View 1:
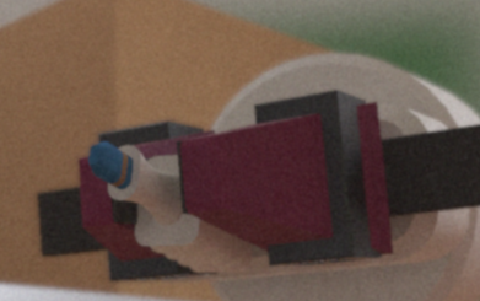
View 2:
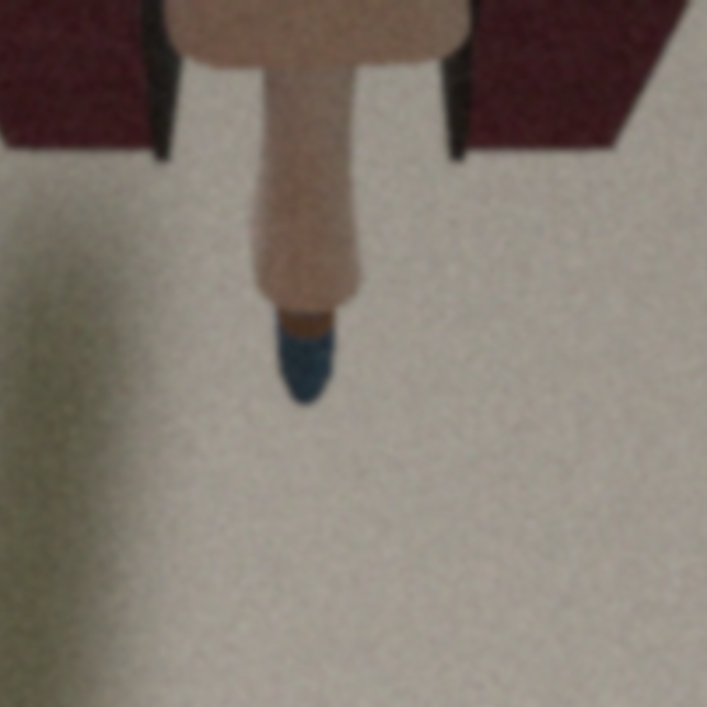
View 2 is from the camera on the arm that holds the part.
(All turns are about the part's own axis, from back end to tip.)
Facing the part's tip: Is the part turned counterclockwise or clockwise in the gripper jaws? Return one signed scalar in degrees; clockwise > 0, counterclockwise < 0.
+4
